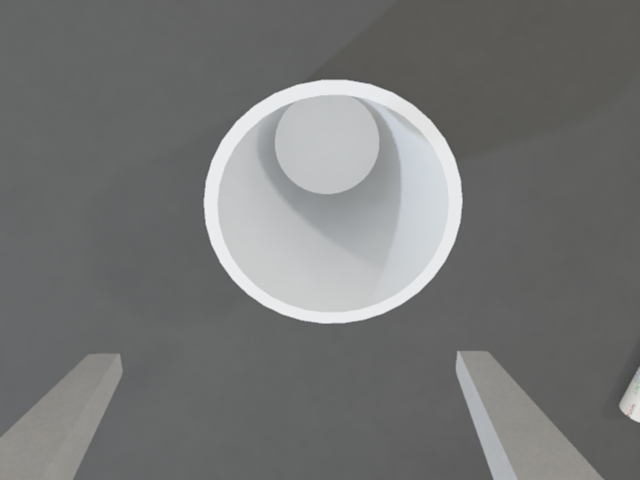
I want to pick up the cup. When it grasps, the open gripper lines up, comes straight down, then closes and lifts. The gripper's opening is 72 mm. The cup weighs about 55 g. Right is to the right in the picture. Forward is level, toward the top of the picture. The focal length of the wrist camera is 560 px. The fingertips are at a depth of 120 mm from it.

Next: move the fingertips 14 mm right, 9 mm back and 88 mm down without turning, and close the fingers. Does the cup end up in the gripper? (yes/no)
no
